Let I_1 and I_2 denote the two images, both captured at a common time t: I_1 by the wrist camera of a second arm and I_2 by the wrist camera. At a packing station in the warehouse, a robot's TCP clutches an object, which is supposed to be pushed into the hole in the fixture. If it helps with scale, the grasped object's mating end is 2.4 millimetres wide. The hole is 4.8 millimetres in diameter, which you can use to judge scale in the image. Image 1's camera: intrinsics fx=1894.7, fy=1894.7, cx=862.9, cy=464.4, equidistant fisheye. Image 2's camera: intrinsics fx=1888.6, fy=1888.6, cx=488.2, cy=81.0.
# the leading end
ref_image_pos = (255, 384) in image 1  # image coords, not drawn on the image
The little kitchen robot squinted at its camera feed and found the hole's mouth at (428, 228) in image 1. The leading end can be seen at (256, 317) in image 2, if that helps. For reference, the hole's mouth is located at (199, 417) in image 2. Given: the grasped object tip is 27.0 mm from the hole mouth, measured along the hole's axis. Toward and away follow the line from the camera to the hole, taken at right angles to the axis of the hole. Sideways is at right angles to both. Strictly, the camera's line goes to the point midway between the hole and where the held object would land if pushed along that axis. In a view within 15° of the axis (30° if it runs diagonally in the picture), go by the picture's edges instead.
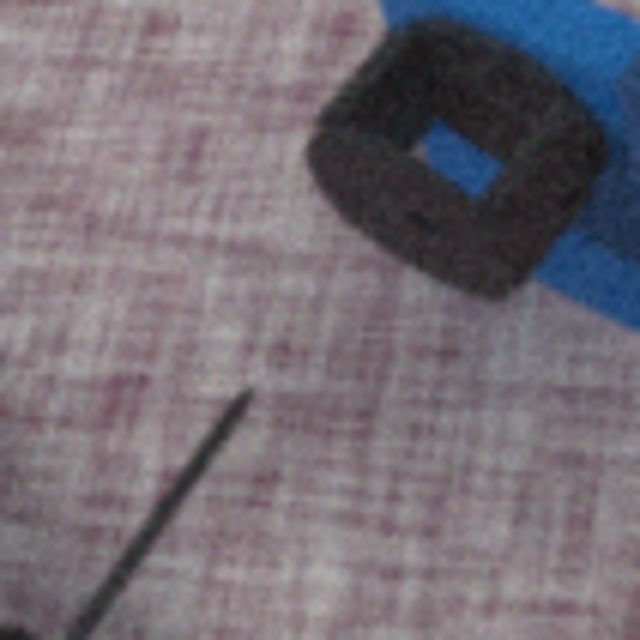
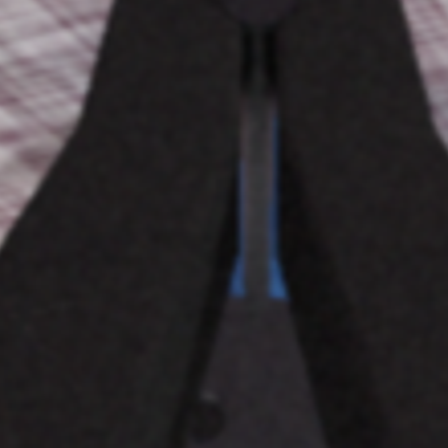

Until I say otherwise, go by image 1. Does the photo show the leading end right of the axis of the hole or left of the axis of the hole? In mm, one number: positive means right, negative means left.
-4.9

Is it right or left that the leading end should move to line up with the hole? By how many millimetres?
right, 4.9 mm

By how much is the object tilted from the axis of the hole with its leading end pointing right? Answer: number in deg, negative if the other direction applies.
-1

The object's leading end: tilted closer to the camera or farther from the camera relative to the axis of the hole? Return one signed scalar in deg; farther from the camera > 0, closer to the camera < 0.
-1
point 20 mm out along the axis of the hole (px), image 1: (327, 358)
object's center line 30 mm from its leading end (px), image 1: (103, 599)
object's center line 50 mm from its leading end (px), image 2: (259, 22)
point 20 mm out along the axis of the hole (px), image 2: (197, 346)
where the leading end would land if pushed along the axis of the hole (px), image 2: (253, 417)
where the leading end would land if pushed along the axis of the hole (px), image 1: (392, 208)
